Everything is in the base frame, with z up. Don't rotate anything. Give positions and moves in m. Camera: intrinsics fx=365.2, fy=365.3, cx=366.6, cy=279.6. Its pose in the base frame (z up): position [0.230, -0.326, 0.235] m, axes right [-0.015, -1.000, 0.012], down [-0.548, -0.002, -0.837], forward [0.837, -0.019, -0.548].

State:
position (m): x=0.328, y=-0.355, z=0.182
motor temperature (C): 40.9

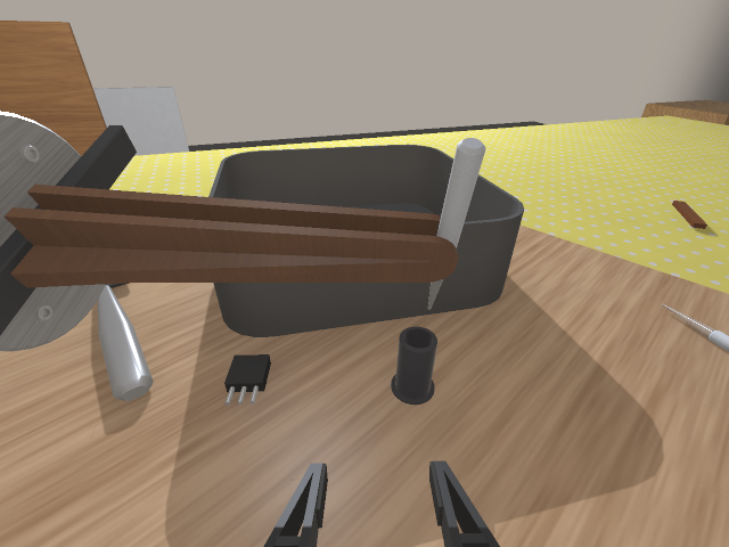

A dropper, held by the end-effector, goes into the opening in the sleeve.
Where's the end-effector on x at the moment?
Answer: 0.328 m
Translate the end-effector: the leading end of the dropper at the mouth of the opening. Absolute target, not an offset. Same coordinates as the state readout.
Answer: x=0.331, y=-0.353, z=0.165
